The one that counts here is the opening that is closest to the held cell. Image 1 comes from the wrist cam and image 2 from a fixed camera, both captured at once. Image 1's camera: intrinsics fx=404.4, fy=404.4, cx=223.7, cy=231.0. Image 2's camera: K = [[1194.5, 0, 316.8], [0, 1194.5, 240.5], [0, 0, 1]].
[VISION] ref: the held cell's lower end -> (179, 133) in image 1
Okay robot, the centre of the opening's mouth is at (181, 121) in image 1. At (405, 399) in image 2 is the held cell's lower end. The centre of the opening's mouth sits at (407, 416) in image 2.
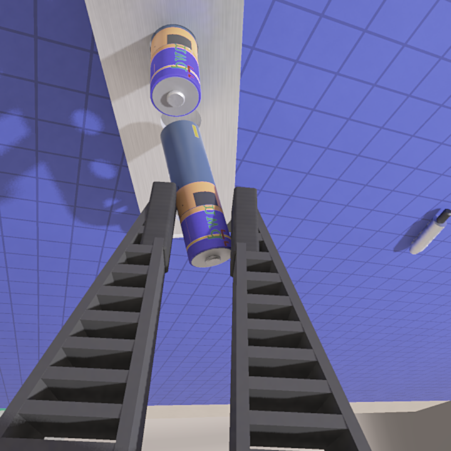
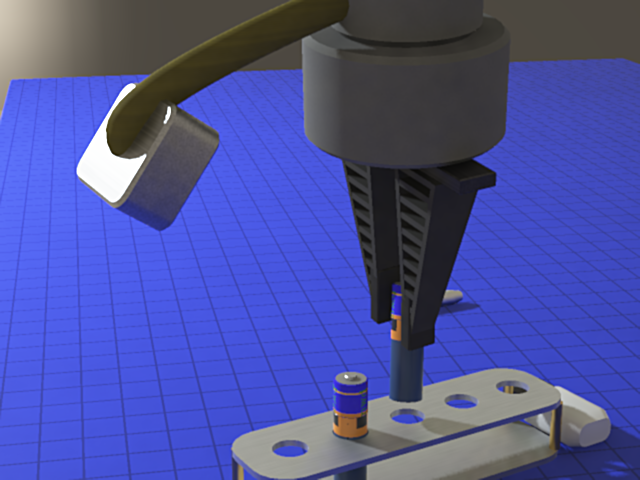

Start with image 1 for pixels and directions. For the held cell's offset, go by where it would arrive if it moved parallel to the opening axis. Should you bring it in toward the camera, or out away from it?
Out away from it
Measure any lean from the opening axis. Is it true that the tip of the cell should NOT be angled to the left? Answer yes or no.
yes
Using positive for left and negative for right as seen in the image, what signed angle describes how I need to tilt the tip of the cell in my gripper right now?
-10°
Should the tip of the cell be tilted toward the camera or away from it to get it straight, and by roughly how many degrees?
Away from the camera, 7°
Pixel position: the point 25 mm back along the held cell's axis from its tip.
(194, 190)
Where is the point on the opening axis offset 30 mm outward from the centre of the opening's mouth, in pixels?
(183, 181)
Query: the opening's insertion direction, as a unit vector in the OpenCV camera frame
[-0.09, -0.82, 0.56]
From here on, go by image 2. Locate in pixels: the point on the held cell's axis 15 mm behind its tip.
(406, 364)
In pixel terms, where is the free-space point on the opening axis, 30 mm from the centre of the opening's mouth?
(409, 351)
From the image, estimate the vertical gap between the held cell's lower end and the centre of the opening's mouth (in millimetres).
9
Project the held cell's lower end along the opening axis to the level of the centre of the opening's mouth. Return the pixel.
(405, 417)
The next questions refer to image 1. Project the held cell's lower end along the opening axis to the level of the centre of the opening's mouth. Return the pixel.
(179, 117)
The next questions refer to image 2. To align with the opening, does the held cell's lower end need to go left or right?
Right
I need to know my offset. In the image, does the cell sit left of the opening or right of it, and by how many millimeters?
Left of it, 1 mm
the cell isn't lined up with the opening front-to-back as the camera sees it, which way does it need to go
back, away from the camera
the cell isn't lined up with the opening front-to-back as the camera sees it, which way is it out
forward, toward the camera
